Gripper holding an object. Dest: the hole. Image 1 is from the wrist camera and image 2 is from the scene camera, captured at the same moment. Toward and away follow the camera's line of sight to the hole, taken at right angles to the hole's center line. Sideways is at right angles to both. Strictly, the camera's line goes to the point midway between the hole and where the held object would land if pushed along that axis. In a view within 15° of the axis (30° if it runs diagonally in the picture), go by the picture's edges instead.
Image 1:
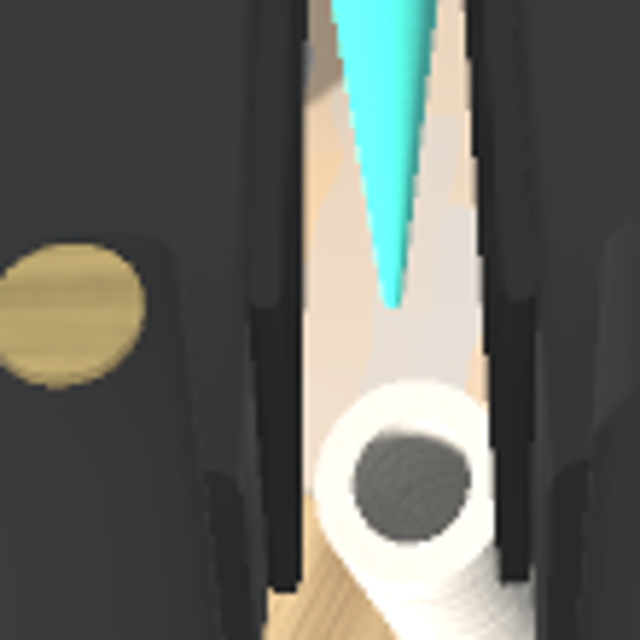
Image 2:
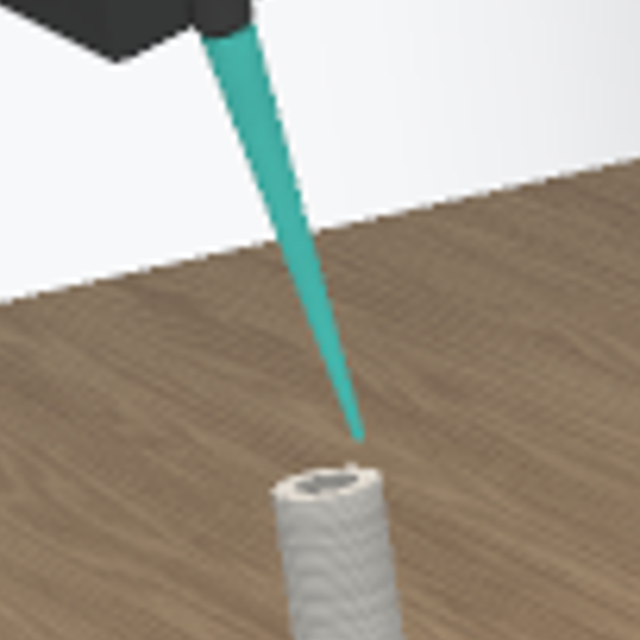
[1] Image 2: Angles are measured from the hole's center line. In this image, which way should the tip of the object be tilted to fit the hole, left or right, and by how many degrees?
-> Left, 9 degrees

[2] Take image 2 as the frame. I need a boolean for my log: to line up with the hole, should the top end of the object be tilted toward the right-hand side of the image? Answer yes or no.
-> yes

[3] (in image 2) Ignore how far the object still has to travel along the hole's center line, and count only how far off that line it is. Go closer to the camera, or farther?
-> Farther.

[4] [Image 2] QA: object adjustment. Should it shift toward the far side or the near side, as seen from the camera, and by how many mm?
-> Far side, 7.7 mm

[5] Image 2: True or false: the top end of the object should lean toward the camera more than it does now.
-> False

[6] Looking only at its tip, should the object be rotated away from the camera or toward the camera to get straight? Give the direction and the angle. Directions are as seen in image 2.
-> Toward the camera, 5°
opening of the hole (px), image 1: [411, 480]
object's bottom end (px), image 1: [392, 298]
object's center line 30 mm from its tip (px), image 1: [387, 85]
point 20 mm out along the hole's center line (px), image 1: [343, 368]
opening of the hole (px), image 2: [326, 483]
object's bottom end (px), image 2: [359, 438]
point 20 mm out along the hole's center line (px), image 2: [301, 309]
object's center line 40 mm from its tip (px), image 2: [251, 104]
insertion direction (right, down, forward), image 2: [0.10, 0.97, 0.23]
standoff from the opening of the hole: 6.5 mm
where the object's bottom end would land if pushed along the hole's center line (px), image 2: [367, 495]
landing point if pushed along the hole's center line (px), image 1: [412, 335]

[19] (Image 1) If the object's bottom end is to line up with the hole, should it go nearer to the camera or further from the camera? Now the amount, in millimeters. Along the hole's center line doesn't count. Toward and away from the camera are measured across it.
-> nearer, 7.7 mm

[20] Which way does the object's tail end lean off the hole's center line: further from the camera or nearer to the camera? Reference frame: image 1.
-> nearer
